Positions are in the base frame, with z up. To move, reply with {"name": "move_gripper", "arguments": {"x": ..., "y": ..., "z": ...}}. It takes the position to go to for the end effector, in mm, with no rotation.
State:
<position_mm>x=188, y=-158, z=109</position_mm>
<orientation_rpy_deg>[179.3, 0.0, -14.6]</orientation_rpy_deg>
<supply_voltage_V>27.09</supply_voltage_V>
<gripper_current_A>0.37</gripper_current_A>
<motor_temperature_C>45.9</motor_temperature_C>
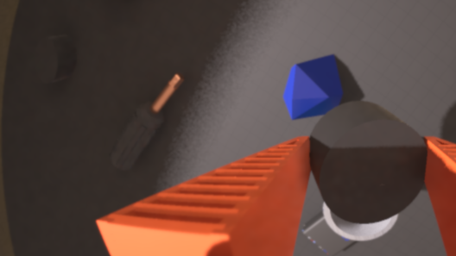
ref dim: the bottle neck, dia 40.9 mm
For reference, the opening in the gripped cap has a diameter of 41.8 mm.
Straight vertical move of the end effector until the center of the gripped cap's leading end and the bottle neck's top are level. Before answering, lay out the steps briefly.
Now at x=188, y=-158, z=109
Move by x=0, y=0, z=-7
x: 188 + 0 = 188
y: -158 + 0 = -158
z: 109 - 7 = 102
Answer: {"name": "move_gripper", "arguments": {"x": 188, "y": -158, "z": 102}}
